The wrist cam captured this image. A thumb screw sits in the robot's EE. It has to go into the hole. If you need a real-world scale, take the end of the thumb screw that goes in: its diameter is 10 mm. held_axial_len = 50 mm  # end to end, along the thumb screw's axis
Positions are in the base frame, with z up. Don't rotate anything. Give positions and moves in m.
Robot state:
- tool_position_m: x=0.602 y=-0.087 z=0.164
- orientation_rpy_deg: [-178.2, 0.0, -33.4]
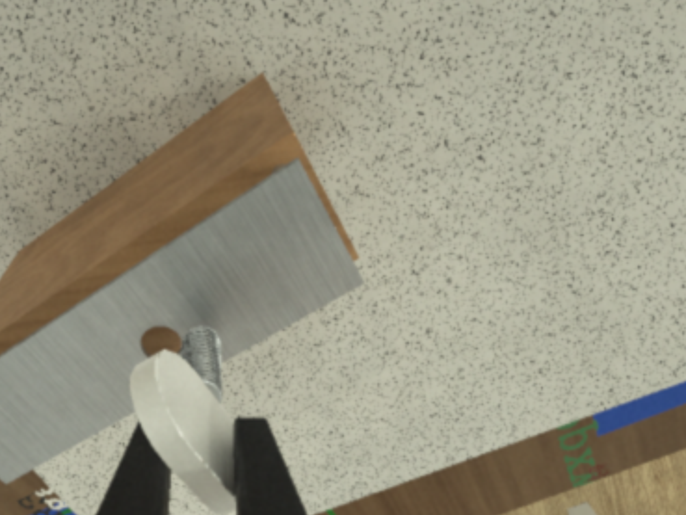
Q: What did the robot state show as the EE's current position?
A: x=0.602 y=-0.087 z=0.164

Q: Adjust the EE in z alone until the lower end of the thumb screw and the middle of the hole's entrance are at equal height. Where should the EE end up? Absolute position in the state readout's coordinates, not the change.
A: x=0.602 y=-0.087 z=0.157

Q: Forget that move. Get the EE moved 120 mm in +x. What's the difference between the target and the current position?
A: x=0.120 y=0.000 z=0.000
